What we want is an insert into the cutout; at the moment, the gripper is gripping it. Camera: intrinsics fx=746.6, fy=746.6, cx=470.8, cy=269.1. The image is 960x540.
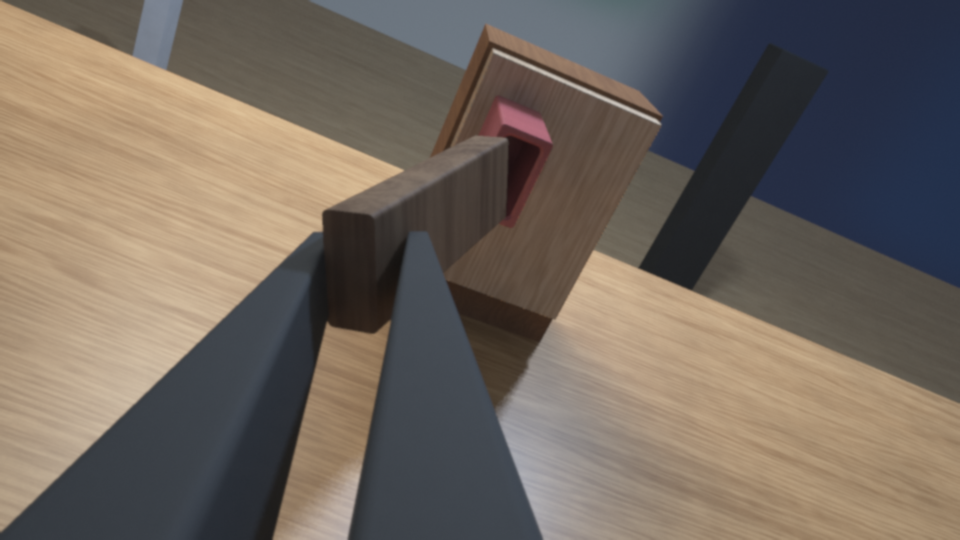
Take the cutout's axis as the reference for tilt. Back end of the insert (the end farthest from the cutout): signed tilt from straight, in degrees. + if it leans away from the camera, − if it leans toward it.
-10°
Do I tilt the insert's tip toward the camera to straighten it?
Yes.
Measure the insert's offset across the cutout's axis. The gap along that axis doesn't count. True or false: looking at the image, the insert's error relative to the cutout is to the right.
False
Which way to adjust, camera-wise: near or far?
Far.
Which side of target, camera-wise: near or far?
Near.
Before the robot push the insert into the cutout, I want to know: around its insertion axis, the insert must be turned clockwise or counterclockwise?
Clockwise
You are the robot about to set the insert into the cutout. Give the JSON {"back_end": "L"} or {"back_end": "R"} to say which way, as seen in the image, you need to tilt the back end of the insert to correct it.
{"back_end": "R"}
